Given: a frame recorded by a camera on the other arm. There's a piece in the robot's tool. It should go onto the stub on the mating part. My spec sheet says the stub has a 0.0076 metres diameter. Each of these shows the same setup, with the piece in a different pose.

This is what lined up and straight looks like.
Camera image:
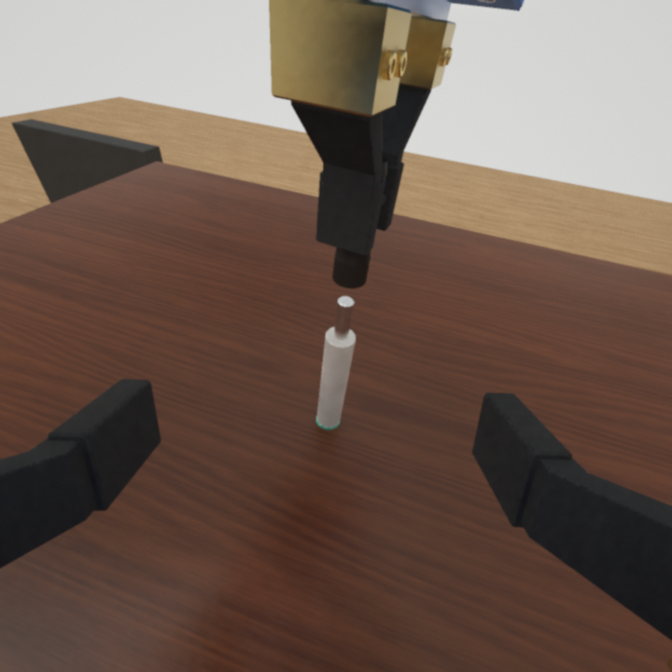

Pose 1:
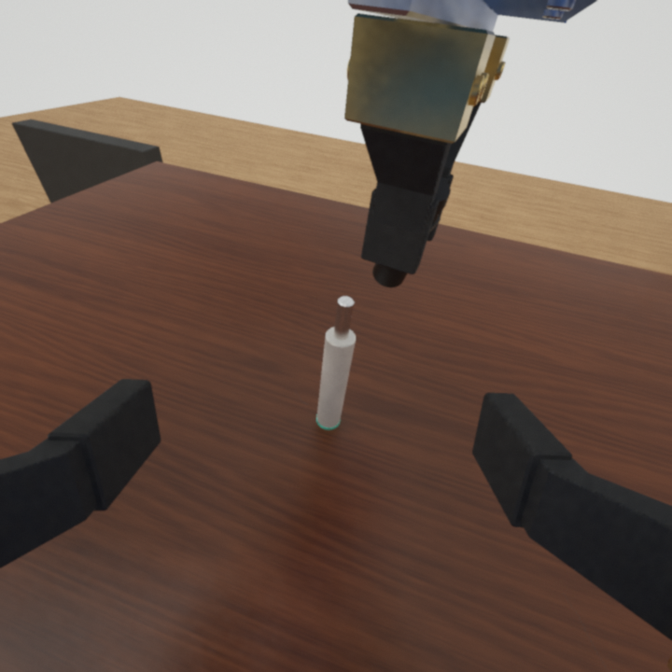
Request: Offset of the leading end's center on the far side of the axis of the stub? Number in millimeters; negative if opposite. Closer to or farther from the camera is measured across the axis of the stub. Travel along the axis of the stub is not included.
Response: 9.9
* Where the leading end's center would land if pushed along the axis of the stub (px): (383, 294)
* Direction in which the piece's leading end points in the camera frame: [-0.14, 0.42, 0.90]
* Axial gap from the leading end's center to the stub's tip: 11.5 mm

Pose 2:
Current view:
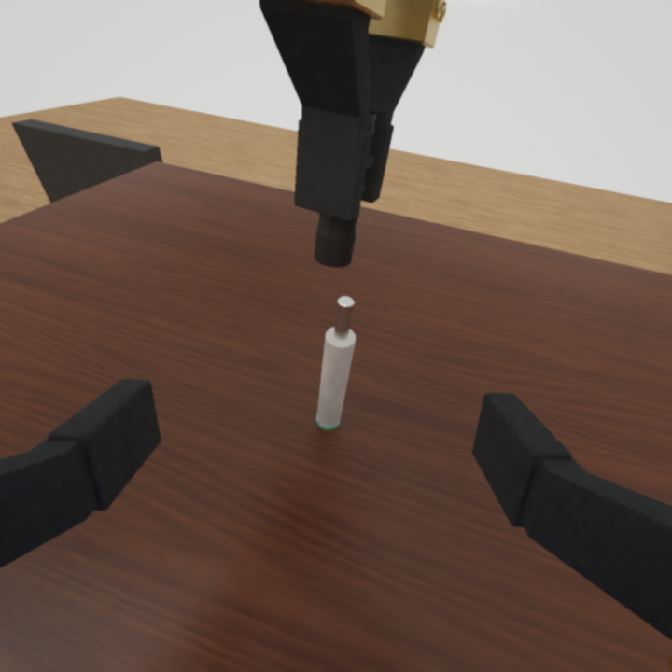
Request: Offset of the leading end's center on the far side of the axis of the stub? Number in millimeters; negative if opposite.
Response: -7.6
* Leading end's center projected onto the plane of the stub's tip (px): (327, 308)
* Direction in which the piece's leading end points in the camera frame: [-0.13, 0.77, 0.63]
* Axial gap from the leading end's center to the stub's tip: 25.1 mm

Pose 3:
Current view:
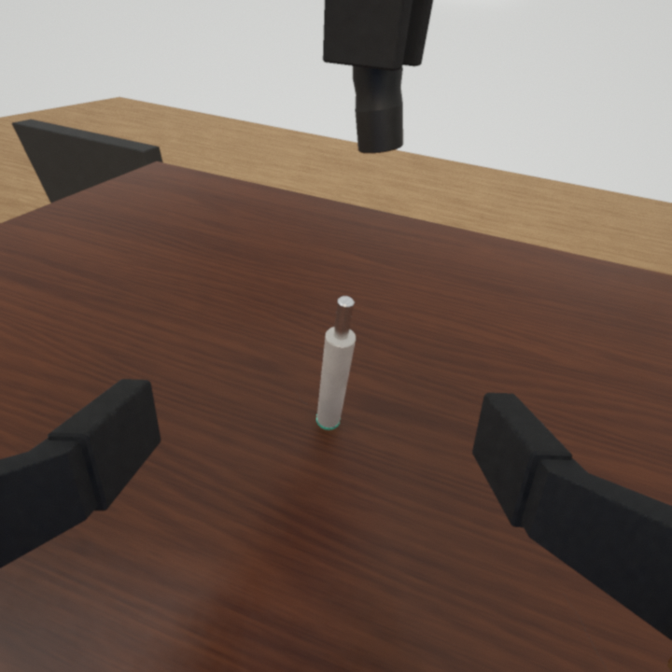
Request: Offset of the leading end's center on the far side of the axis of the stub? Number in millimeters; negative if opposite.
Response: 0.6
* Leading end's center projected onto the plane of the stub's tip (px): (354, 300)
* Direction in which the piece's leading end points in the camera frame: [0.13, 0.77, 0.62]
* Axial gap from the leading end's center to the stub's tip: 63.4 mm

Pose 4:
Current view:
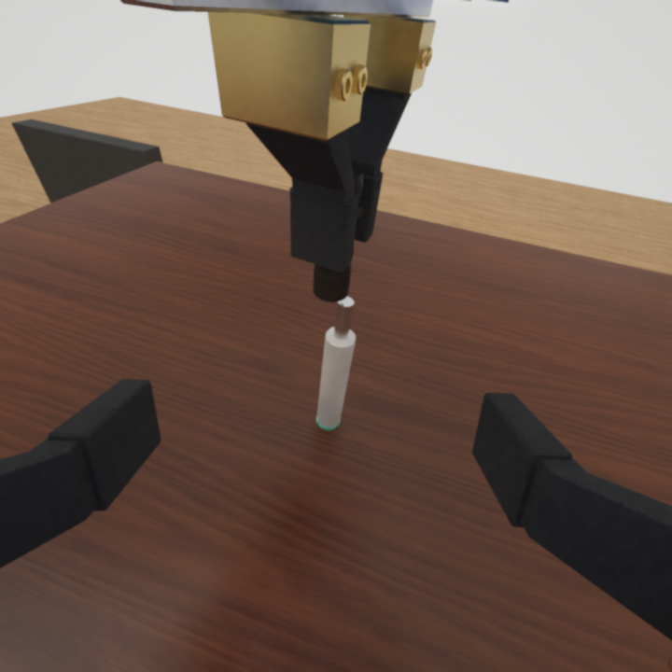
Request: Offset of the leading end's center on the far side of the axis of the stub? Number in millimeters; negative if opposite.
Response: -8.6
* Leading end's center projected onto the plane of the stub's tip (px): (328, 310)
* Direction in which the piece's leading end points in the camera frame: [-0.08, 0.70, 0.71]
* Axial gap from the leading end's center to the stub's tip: 10.2 mm

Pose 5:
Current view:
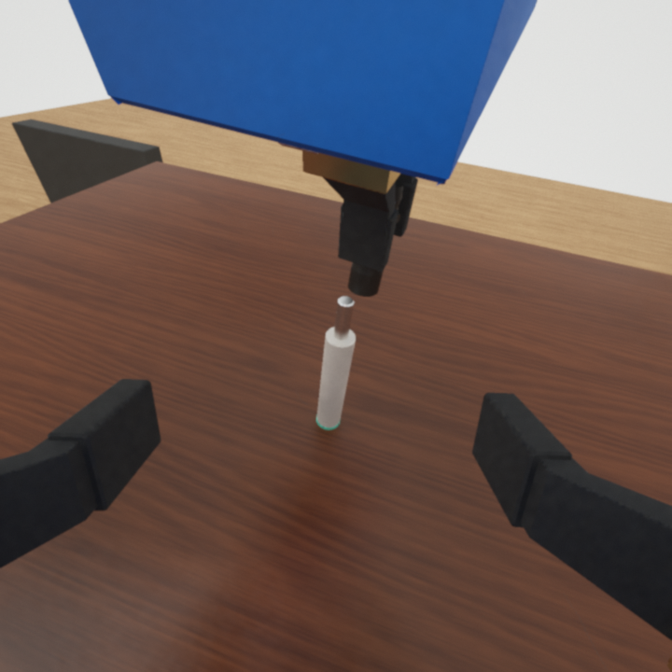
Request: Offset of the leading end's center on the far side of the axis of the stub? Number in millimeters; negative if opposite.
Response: 10.5
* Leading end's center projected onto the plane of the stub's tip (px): (362, 289)
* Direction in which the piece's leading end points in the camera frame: [-0.13, 0.76, 0.64]
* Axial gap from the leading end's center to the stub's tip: 0.7 mm

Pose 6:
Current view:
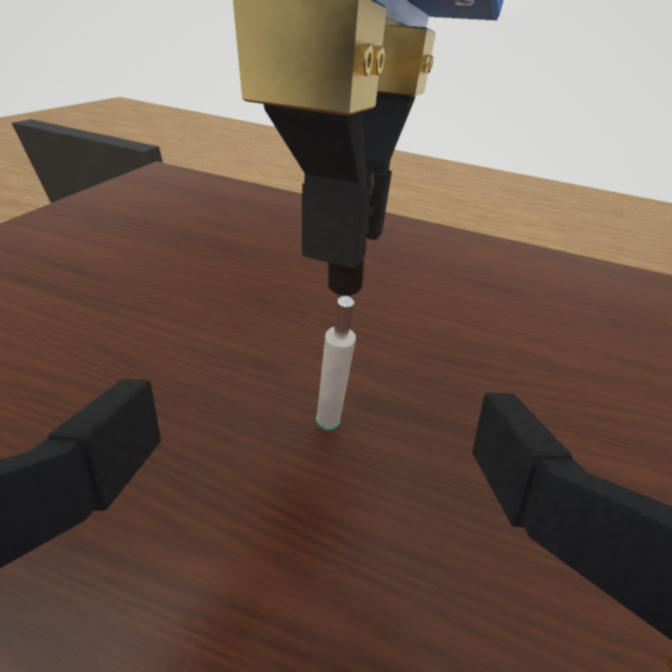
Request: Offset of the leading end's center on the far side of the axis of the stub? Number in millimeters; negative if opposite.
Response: -2.6
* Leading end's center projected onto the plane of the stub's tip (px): (342, 303)
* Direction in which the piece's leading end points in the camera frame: [-0.02, 0.63, 0.78]
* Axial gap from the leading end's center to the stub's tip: 10.5 mm

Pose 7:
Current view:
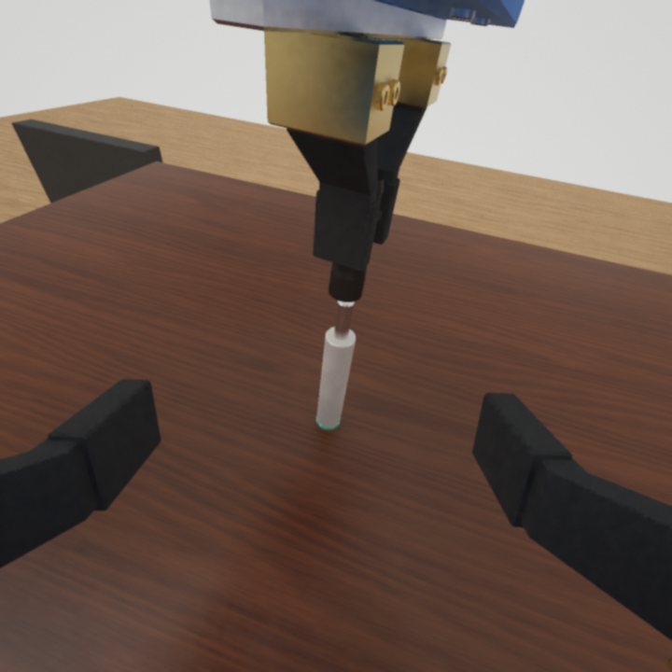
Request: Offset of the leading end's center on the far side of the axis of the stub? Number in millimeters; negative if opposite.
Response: -3.8
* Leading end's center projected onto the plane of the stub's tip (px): (343, 305)
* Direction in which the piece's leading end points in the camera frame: [-0.12, 0.74, 0.66]
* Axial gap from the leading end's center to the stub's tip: 6.9 mm
